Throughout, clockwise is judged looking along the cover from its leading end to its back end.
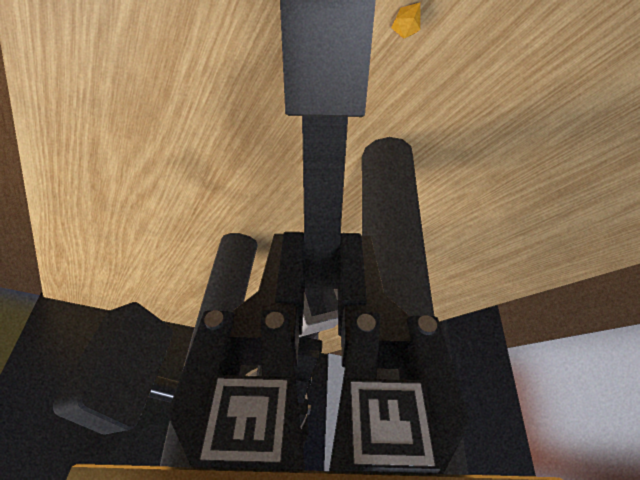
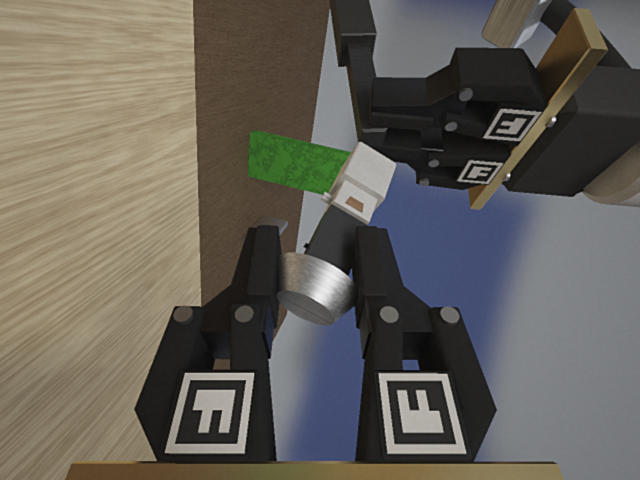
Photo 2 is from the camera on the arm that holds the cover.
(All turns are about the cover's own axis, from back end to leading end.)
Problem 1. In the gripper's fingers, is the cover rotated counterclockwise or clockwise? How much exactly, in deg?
23 degrees counterclockwise
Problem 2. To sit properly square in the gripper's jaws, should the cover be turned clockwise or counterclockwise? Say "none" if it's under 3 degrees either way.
clockwise
